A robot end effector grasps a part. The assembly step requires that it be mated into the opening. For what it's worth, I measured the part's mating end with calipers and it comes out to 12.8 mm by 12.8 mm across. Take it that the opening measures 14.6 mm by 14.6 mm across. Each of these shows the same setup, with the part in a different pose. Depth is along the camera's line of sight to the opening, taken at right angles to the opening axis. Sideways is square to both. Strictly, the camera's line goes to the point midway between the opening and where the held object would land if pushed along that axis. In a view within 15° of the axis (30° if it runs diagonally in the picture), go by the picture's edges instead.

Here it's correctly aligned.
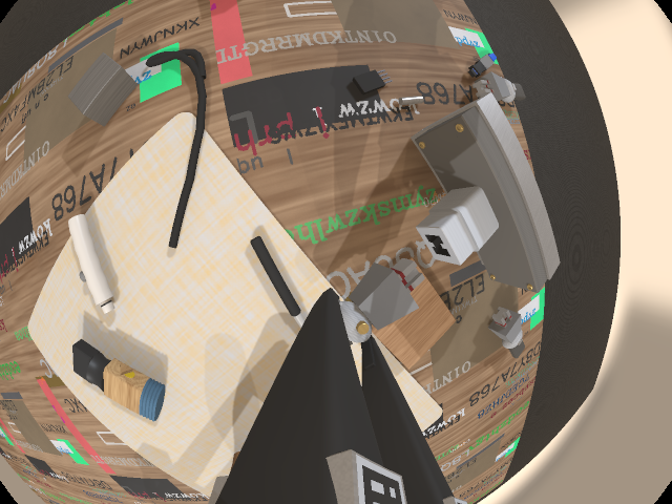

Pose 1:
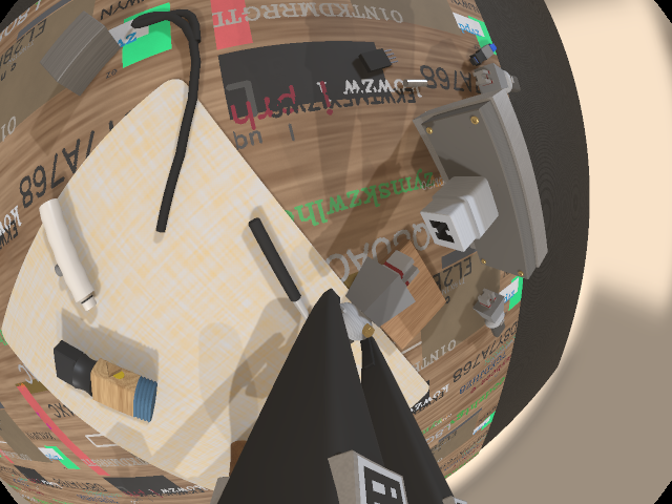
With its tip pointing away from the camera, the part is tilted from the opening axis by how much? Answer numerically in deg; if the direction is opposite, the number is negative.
-2.9
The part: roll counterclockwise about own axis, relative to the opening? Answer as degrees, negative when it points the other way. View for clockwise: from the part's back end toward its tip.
-12.5
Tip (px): (408, 260)

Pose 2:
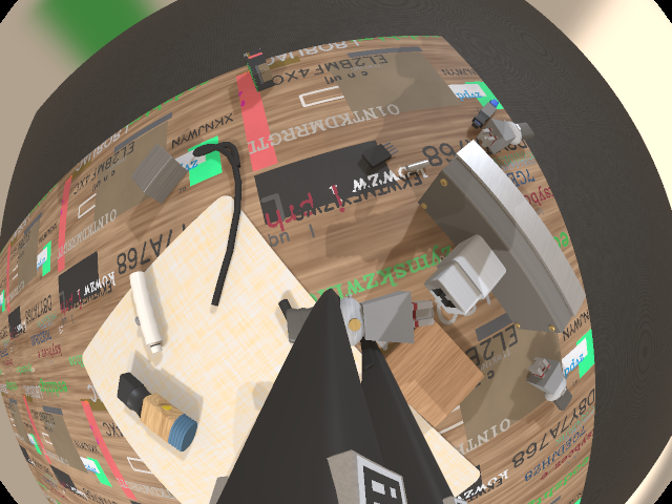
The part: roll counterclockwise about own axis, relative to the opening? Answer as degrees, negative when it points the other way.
-3.6
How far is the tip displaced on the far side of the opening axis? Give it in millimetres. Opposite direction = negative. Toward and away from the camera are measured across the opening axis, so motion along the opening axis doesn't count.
-6.6
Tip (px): (429, 311)

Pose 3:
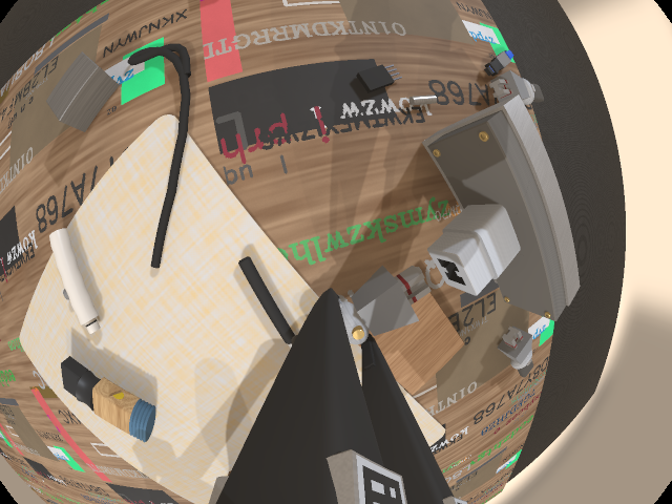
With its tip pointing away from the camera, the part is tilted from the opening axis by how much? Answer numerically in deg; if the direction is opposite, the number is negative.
-5.2
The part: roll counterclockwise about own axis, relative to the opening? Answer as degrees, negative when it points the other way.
-3.1
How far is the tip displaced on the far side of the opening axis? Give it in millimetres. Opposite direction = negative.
10.1
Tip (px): (422, 277)

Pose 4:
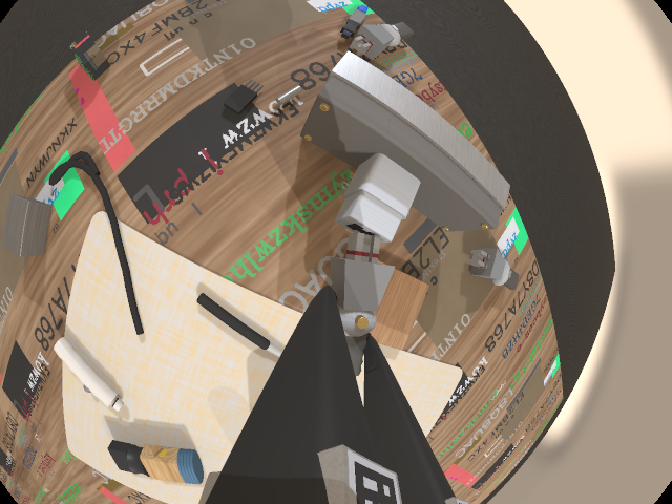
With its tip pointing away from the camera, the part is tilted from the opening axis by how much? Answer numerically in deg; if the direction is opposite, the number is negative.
-7.3
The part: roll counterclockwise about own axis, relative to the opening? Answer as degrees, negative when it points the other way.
0.0
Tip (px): (364, 234)

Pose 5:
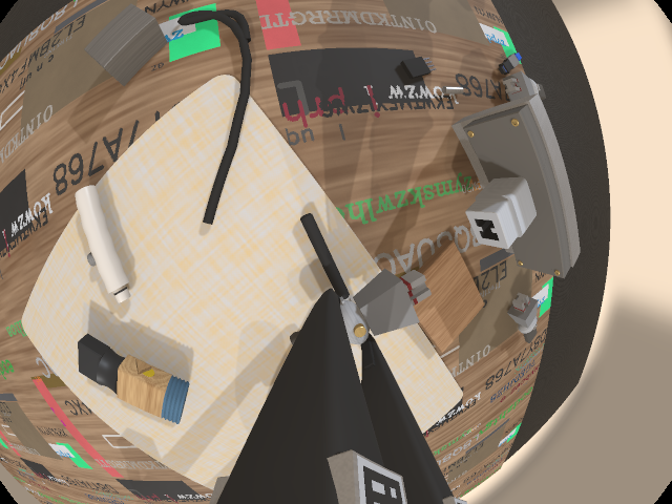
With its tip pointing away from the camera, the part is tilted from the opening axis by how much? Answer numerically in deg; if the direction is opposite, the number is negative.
-0.3
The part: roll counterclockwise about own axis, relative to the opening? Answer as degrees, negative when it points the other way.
4.0
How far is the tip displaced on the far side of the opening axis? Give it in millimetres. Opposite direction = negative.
3.0
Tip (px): (422, 281)

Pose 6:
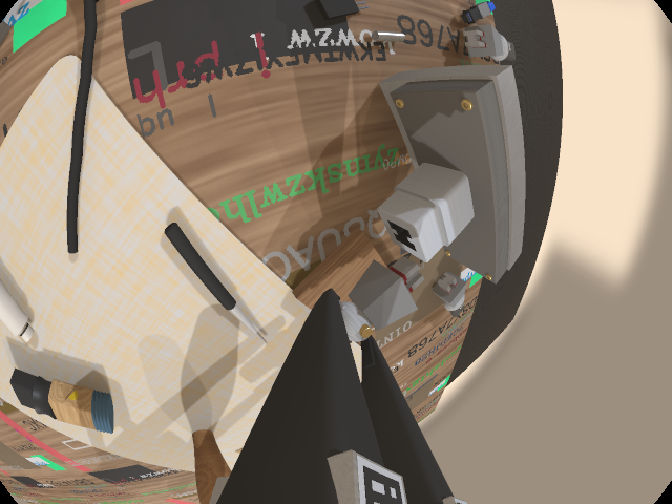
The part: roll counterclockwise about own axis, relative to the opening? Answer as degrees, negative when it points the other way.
10.3
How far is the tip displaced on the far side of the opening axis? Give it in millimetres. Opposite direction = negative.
21.2
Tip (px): (414, 267)

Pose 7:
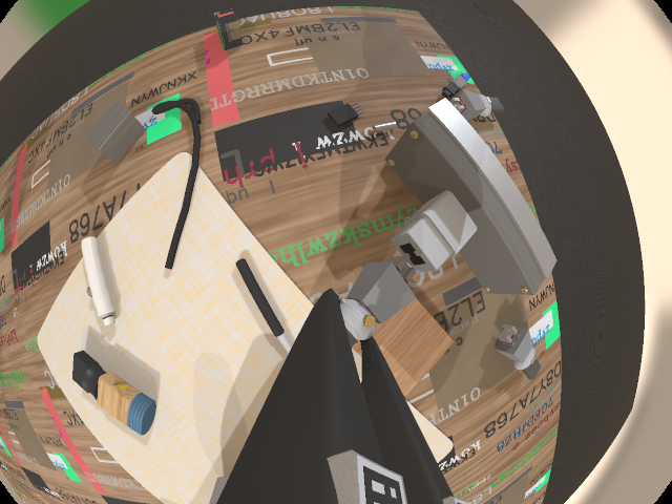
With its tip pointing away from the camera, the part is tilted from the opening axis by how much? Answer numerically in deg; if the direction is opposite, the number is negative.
9.4
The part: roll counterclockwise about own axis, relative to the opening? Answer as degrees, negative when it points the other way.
-12.7
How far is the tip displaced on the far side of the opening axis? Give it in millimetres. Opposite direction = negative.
9.2
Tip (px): (404, 263)
